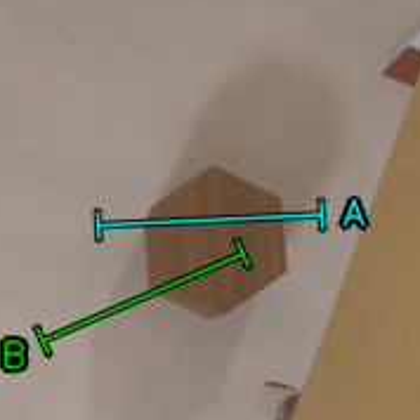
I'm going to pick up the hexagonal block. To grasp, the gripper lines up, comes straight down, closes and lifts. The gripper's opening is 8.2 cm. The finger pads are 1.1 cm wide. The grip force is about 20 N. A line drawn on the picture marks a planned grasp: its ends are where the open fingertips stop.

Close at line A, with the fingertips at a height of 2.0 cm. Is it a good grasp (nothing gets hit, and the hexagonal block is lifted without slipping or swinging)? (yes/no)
yes
